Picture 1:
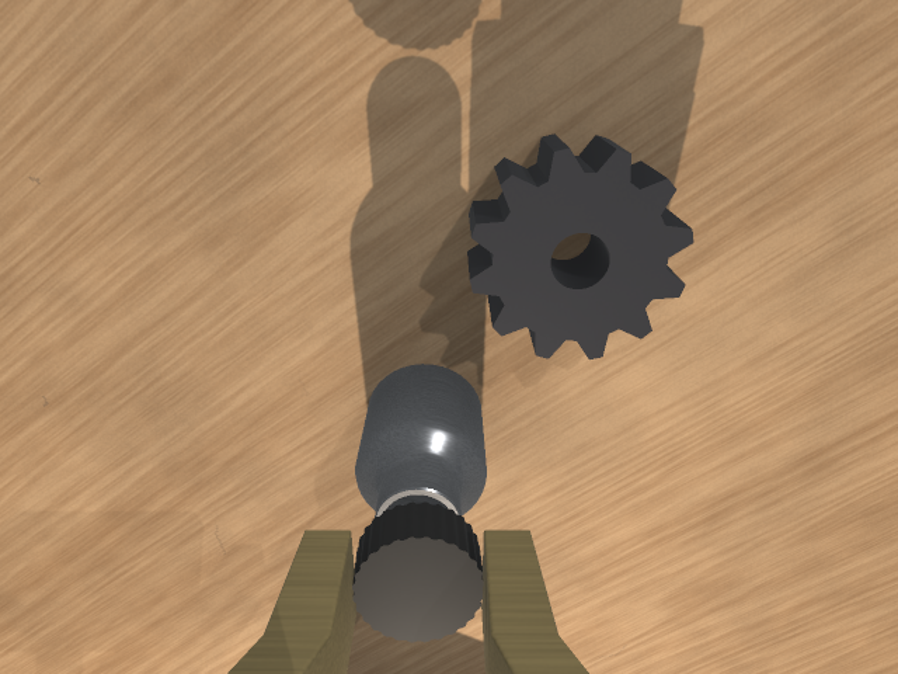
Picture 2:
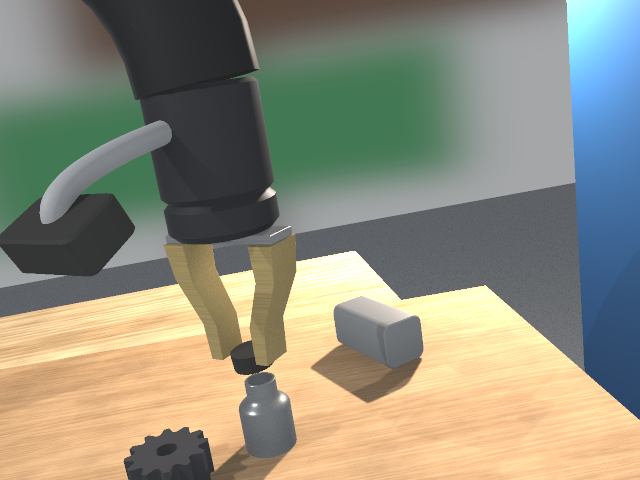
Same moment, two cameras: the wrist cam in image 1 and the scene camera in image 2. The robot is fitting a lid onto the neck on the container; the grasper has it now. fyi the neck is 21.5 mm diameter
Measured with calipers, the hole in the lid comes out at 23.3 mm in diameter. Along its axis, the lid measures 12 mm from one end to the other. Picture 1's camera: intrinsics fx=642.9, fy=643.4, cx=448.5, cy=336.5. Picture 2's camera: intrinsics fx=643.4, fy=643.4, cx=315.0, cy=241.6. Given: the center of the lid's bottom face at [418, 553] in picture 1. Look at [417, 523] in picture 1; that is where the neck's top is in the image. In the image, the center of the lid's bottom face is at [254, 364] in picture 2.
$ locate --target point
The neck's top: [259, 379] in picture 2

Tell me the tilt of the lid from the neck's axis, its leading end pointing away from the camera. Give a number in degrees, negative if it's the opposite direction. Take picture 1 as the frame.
+4
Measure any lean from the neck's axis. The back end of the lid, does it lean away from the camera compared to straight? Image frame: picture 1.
No
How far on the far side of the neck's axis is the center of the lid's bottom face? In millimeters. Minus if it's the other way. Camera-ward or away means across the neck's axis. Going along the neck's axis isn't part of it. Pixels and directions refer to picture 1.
-1.5
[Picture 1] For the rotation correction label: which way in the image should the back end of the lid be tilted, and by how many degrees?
Left, 3°
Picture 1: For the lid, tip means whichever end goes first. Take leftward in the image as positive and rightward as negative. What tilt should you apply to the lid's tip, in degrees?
-3°
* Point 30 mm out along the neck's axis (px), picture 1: [411, 624]
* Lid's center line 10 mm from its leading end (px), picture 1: [418, 584]
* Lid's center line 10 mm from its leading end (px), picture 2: [251, 351]
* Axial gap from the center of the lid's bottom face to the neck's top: 11.7 mm
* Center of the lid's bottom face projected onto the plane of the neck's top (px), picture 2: [257, 379]
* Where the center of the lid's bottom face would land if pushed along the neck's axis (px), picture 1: [420, 518]
